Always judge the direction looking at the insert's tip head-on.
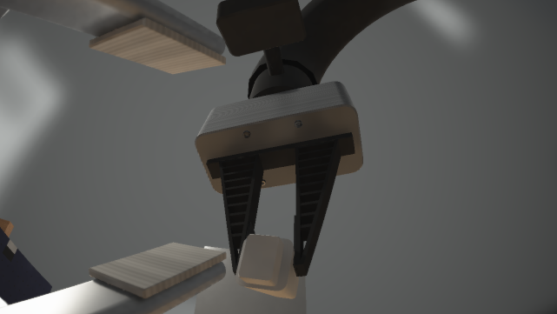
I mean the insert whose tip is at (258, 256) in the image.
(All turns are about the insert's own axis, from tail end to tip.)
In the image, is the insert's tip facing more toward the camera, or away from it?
Toward
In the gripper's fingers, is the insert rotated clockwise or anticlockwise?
Clockwise
